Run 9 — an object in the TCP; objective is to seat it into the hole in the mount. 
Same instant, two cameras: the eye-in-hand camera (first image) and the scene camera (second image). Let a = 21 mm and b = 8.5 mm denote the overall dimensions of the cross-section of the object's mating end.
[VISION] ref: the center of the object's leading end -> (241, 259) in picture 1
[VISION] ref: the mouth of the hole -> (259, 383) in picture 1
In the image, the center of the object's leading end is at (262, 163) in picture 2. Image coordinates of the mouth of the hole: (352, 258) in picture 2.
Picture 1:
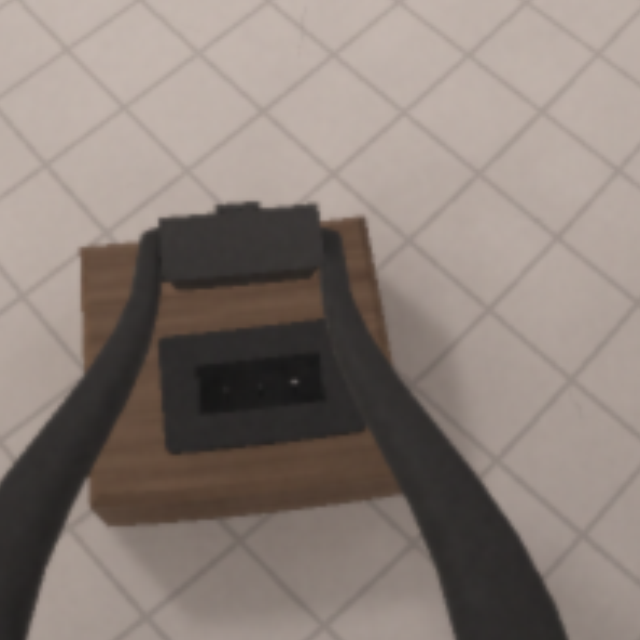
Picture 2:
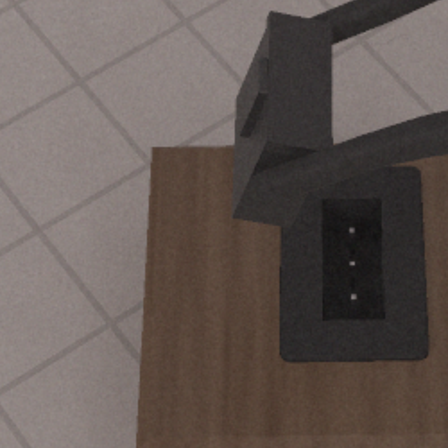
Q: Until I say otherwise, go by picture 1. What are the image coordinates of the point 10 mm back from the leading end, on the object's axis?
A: (241, 251)

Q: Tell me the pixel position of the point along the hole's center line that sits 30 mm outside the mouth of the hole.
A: (253, 323)

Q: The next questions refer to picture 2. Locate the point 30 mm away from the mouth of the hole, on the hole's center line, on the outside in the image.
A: (350, 141)

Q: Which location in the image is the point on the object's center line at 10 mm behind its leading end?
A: (281, 121)

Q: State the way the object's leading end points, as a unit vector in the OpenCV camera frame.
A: [-0.27, 0.60, 0.75]

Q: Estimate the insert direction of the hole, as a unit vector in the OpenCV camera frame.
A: [0.04, 0.62, 0.79]

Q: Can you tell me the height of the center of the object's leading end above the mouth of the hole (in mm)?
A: 26

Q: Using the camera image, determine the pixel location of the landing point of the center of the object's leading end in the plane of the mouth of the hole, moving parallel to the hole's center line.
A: (269, 263)

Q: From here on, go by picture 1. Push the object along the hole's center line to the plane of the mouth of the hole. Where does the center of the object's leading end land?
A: (248, 318)

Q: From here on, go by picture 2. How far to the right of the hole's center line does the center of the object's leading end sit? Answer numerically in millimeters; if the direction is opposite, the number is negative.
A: -13

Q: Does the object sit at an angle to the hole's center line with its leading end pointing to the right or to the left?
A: left

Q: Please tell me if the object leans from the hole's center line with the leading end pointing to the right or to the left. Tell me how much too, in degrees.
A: 18 degrees left

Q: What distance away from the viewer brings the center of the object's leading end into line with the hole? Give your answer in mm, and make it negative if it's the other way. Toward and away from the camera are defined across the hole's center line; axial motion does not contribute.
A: 0

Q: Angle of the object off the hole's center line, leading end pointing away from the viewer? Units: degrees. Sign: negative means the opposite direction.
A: 0

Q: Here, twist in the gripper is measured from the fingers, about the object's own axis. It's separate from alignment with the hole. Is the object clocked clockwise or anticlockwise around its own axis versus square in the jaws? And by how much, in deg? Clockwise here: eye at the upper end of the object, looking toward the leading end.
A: 6 degrees anticlockwise
